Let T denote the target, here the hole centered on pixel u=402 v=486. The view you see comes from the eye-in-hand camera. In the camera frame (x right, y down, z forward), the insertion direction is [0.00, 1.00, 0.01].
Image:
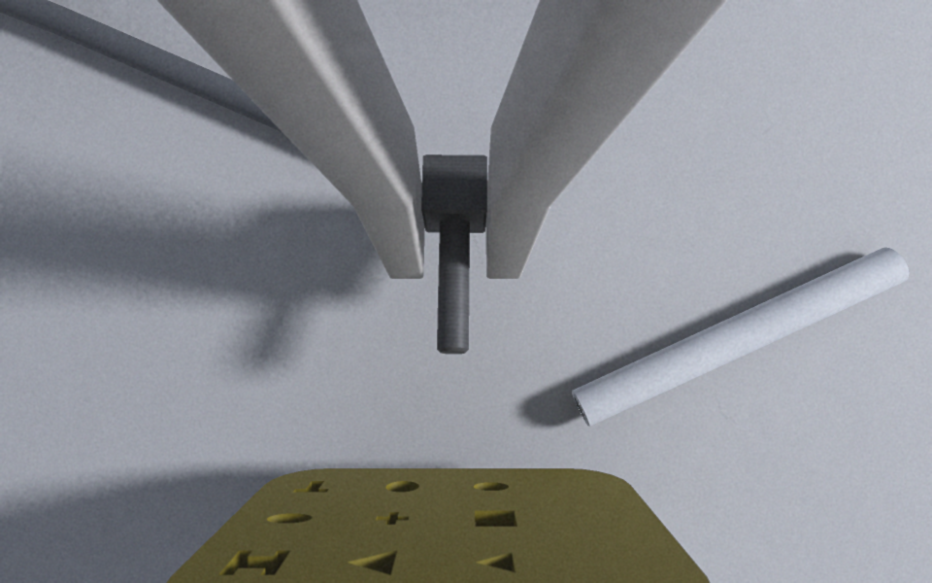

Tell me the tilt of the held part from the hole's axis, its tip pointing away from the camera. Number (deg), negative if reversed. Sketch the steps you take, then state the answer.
If it were straight, the held part would be seen about 84° from end-on
It's seen about 98° from end-on
Its tail end leans 98 - 84 = 14° farther from the camera, so its tip points closer to the camera
Answer: -14

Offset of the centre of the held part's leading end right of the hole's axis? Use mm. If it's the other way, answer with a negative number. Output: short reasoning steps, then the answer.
Tip at (452, 352), hole at (402, 486)
Gap along the axis ≈ 22.0 mm
Pushed straight in, it lands at (452, 487)
Its miss has a component of 50.0 px right
Scale that way ≈ 6.14 px/mm
Offset = 50.0 / 6.14 = 8.1 mm
Answer: 8.1
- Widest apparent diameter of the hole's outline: 33 px
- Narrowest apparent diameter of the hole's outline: 11 px
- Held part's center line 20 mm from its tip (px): (454, 235)
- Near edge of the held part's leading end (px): (453, 350)
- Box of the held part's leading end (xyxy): [439, 350, 465, 354]
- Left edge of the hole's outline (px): (385, 486)
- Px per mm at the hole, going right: 6.1
